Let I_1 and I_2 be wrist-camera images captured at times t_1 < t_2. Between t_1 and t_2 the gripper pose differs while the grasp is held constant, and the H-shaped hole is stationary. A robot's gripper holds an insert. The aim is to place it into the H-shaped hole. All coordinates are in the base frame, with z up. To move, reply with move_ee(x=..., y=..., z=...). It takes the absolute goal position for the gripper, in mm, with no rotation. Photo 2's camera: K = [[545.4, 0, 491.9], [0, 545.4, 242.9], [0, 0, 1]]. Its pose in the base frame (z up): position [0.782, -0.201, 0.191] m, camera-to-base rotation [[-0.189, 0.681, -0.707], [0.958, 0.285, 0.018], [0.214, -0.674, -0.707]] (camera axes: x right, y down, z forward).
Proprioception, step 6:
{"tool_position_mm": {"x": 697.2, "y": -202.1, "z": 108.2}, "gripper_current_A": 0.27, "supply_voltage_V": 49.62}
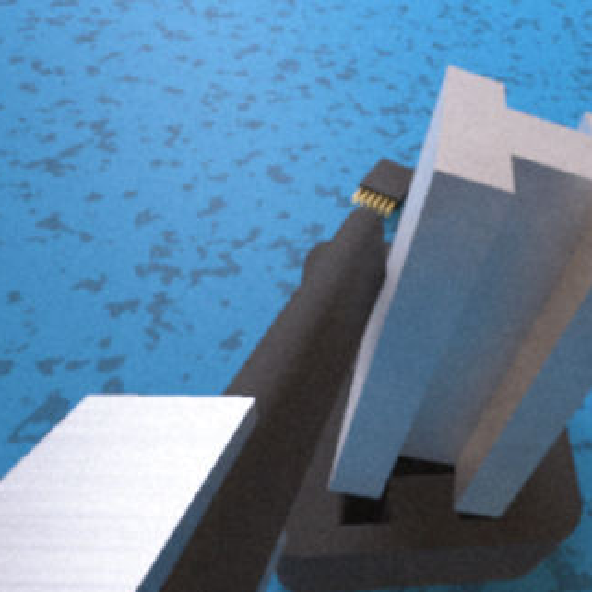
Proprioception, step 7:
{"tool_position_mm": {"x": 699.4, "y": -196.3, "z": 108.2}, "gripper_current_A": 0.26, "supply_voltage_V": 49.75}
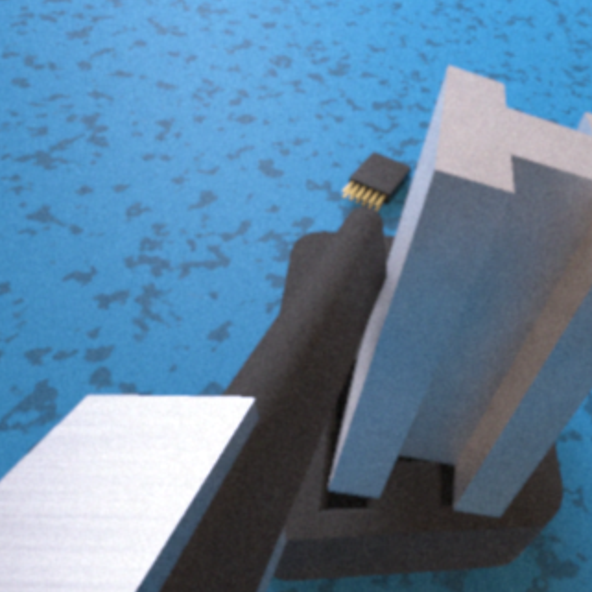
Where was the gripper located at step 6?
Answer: {"x": 697.2, "y": -202.1, "z": 108.2}
